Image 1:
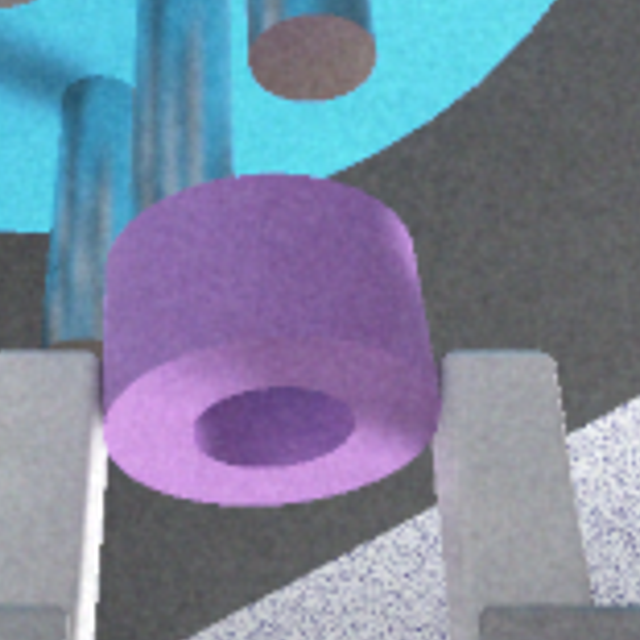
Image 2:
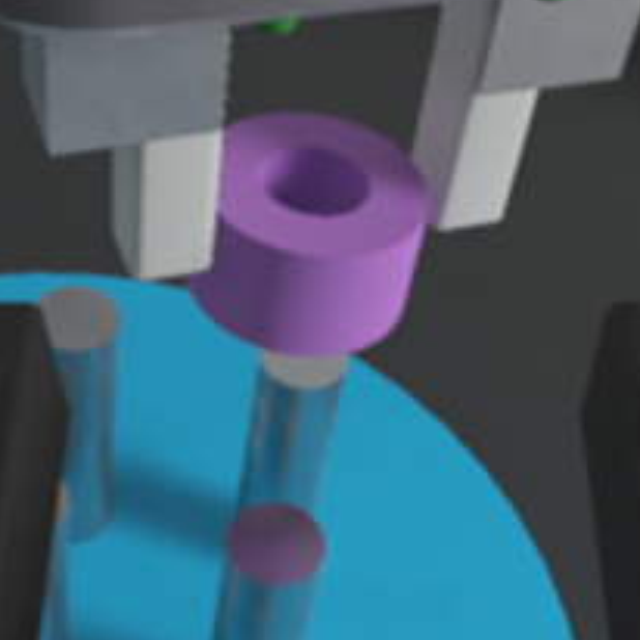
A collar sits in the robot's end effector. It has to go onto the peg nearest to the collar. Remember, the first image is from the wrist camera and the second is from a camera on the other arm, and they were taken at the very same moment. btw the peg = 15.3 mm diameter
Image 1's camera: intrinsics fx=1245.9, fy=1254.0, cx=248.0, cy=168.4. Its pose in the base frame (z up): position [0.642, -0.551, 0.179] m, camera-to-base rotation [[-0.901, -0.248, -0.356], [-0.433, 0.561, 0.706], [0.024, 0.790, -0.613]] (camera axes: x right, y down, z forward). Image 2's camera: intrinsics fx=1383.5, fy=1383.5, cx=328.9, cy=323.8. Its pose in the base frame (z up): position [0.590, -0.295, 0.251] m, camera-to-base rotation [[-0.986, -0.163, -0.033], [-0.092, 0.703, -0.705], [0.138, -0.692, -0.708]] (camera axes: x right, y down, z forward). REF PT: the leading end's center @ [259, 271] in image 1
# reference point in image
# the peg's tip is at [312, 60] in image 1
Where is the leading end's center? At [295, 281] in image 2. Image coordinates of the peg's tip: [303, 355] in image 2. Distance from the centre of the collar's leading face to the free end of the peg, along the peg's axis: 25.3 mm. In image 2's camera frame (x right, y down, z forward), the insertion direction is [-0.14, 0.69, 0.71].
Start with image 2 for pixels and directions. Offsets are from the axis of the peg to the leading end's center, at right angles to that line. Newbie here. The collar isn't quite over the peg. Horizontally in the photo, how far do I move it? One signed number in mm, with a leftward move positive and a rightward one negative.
-3.4 mm
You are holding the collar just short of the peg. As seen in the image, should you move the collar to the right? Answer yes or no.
Yes
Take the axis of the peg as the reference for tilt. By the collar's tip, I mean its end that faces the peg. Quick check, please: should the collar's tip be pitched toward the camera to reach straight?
No
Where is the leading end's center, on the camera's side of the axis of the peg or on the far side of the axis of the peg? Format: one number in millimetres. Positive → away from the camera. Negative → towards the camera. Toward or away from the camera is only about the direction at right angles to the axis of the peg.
-8.8
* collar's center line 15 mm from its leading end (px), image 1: [269, 391]
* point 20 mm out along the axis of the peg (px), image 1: [322, 196]
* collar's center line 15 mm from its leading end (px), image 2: [310, 204]
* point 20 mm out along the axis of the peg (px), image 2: [319, 271]
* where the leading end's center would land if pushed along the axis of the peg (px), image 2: [277, 389]
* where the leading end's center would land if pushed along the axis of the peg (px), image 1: [253, 96]
